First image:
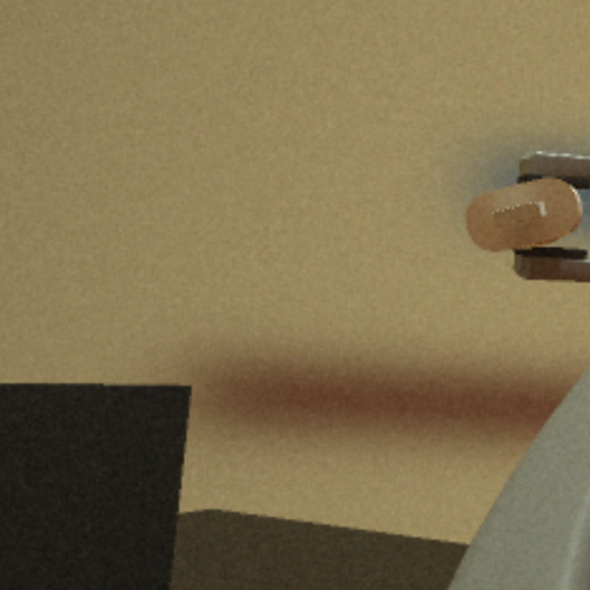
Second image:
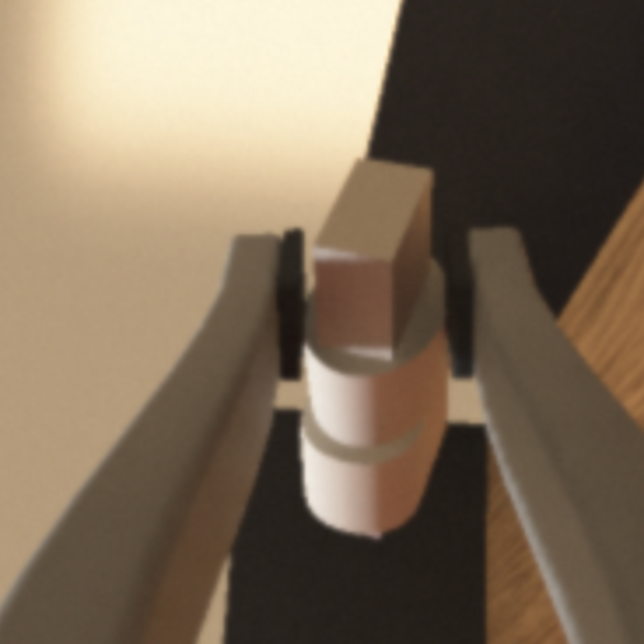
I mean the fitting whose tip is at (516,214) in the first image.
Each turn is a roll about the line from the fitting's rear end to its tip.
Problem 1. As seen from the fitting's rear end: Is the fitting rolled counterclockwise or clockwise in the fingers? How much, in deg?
clockwise, 17.4 deg
